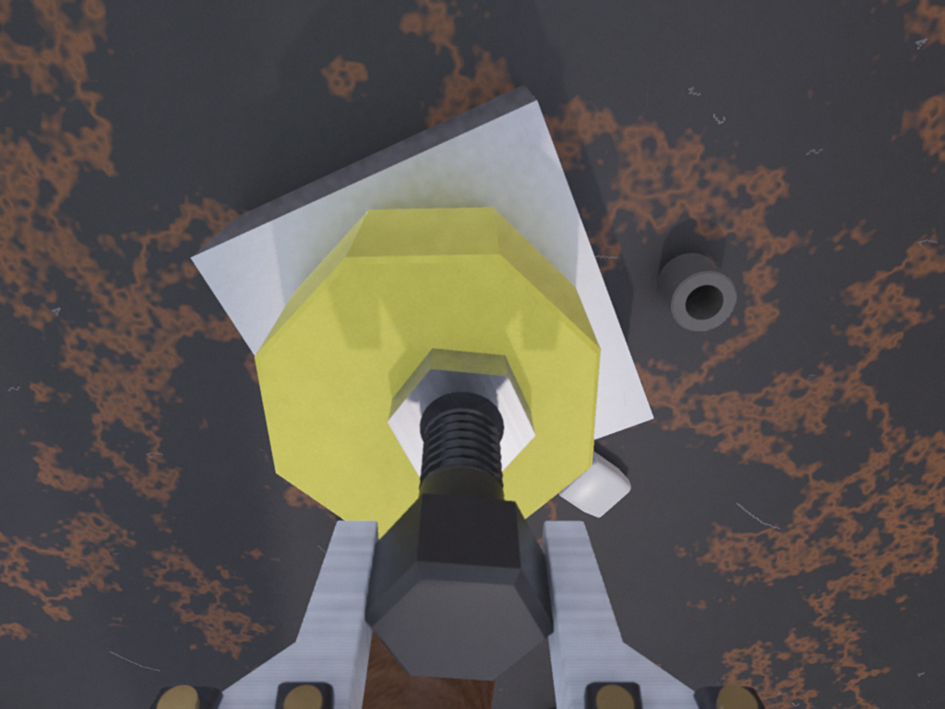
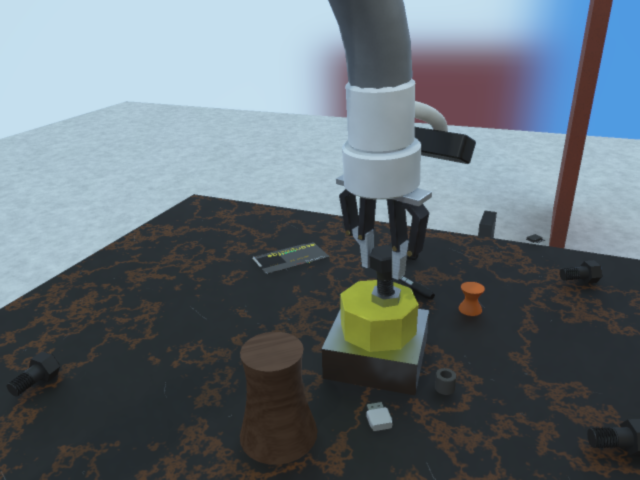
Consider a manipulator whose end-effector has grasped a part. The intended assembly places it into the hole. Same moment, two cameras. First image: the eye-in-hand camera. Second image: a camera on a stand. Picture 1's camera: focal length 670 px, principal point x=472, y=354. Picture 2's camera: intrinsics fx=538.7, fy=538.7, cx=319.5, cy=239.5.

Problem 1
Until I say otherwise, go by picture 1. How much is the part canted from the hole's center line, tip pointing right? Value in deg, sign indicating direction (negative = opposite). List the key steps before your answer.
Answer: Tip at x=462, y=436
30 mm back along its center line: x=460, y=551
If it were straight, that would be at x=461, y=541
The difference has a component of 0.7 px left
At about 6.13 px/mm, that's 0.7 / 6.13 = 0.1 mm
Its back end leans asin(0.1 / 30) = 0° that way
=> 0
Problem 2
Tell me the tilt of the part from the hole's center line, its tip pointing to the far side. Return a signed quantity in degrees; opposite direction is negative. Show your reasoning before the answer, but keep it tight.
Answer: If it were straight, the part would be seen about 34° from end-on
It's seen about 38° from end-on
Its back end leans 38 - 34 = 4° to the far side, so its tip points to the near side
=> -4
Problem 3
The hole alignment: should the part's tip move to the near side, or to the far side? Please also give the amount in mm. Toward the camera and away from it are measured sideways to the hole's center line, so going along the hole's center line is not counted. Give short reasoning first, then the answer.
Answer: Picture 1: tip at x=462, y=436, hole at x=461, y=428
Picture 2: tip at x=385, y=291, hole at x=386, y=291
Let g be the gap along the axis, d the offset away from picture 1's camera, and s the offset to the right in picture 1
s ≈ 0.0 mm
In picture 1 it looks 1.7 mm out along the axis: 0.55 g + 0.84 d = 1.7
In picture 2 it looks -0.1 mm out along the axis: 0.85 g - 0.44 d - 0.29 s = -0.1
Solving: g = 0.7 mm, d = 1.6 mm
=> Near side, 1.6 mm
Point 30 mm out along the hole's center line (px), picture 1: x=461, y=530
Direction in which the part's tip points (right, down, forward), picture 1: [-0.01, -0.52, 0.85]
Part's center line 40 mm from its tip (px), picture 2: x=384, y=256
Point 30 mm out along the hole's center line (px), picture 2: x=387, y=264
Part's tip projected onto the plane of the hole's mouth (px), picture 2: x=385, y=292
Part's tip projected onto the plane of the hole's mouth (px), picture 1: x=462, y=435
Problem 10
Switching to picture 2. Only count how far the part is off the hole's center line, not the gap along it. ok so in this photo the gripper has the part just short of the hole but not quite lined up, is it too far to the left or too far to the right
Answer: too far to the left
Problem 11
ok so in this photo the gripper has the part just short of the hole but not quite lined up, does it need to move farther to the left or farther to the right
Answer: farther to the right
